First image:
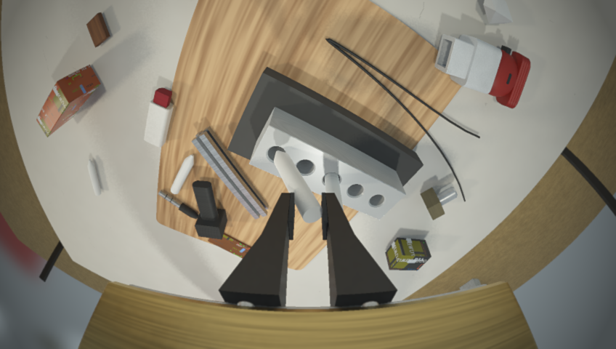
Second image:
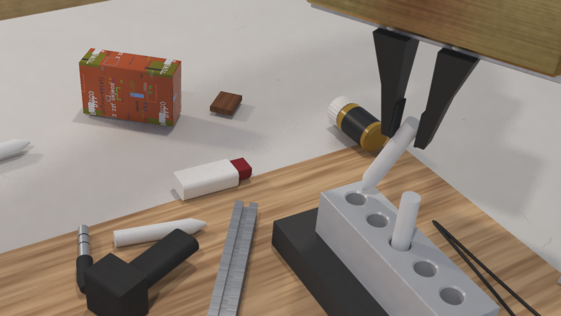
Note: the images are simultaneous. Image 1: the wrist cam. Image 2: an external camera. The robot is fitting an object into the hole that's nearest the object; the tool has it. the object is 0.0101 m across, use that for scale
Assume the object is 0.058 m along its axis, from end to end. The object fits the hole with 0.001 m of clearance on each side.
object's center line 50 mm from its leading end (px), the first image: (306, 203)

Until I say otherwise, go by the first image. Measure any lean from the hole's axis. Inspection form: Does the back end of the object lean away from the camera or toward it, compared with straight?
The back end leans 6° toward the camera.

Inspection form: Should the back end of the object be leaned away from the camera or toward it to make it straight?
The back end should be leaned 6° away from the camera.

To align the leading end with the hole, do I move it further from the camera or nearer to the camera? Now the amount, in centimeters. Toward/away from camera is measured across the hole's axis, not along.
further, 0.5 cm

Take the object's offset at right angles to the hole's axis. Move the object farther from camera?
Yes
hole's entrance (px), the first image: (276, 154)
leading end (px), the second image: (363, 189)
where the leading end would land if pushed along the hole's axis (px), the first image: (278, 148)
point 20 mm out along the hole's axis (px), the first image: (273, 173)
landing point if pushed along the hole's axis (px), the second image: (362, 194)
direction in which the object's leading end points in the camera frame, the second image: [-0.40, 0.64, 0.66]
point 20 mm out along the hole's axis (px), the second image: (361, 170)
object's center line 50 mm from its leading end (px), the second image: (406, 133)
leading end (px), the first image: (277, 152)

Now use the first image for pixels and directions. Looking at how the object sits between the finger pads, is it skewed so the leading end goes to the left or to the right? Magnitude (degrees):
left, 22°
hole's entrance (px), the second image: (356, 197)

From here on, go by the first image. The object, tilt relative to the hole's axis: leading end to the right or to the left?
left

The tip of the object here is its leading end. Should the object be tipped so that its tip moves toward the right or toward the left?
Its tip should move toward the right.

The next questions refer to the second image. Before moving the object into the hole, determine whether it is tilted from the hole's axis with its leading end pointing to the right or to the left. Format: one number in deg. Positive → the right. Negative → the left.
-21

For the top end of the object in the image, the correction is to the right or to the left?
left
